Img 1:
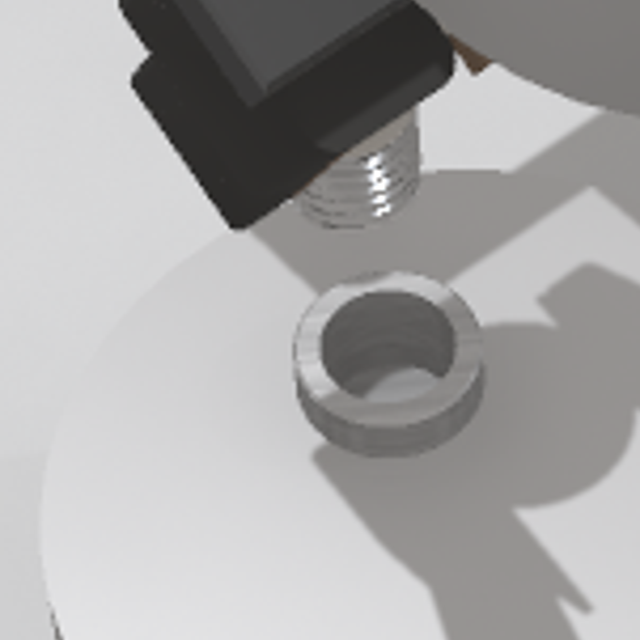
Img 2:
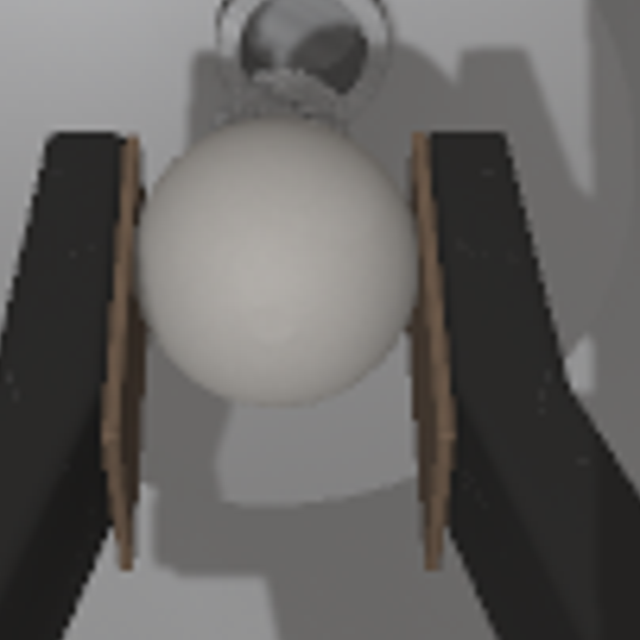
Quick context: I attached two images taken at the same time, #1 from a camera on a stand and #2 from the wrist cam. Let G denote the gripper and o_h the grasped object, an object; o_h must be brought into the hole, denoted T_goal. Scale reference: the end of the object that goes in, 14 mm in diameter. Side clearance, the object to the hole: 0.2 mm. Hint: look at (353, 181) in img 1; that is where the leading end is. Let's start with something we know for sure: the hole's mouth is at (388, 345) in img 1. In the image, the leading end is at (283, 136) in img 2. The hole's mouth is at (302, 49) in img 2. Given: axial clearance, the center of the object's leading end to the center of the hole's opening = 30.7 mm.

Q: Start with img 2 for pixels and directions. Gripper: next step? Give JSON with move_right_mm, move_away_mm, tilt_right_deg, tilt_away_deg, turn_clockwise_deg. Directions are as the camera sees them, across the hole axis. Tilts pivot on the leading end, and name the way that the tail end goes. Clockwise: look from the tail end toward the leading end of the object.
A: {"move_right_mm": 2.4, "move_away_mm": 0.4, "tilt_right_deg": 1, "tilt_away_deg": -1, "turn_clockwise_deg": 0}
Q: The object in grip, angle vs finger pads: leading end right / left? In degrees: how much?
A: 1° right
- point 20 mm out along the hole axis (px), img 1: (379, 234)
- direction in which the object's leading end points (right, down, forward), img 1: [-0.01, 0.52, 0.85]
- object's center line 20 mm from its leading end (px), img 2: (278, 217)
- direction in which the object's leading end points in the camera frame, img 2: [0.05, -0.21, 0.98]
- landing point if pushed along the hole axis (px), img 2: (281, 46)
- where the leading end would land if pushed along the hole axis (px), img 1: (367, 356)
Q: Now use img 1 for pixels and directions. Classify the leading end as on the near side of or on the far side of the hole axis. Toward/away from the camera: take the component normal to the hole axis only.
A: near side
